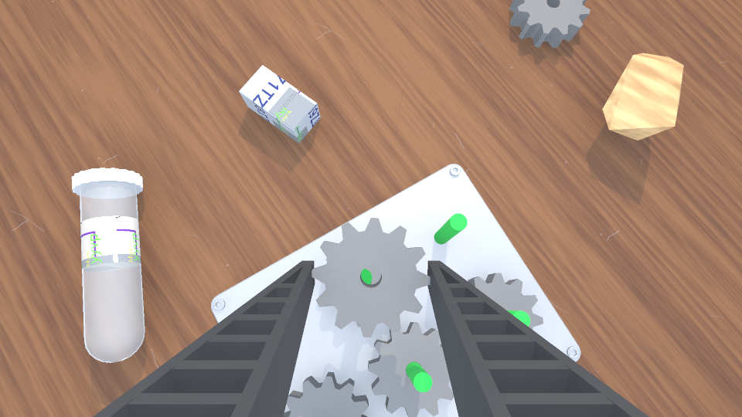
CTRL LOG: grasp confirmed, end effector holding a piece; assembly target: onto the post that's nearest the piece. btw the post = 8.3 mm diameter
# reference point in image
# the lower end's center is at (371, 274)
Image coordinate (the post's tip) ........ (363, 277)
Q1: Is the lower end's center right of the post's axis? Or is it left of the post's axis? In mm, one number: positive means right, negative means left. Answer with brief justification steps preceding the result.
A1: Lower end at (371, 274), post at (363, 277)
Gap along the axis ≈ 12.3 mm
Pushed straight on, it lands at (370, 276)
Its miss has a component of 7.4 px right
Scale that way ≈ 2.16 px/mm
Offset = 7.4 / 2.16 = 3.4 mm
Final answer: 3.4
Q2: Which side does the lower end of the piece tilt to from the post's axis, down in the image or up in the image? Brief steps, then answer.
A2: Lower end at (371, 274)
10 mm back along its center line: (371, 276)
If it were straight, that would be at (371, 272)
The difference has a component of 3.3 px down in the image
At about 2.45 px/mm, that's 3.3 / 2.45 = 1.3 mm
Its tail end leans asin(1.3 / 10) = 7° that way, so its lower end points up in the image
Final answer: Up
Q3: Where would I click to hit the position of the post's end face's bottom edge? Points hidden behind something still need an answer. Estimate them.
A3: (363, 286)
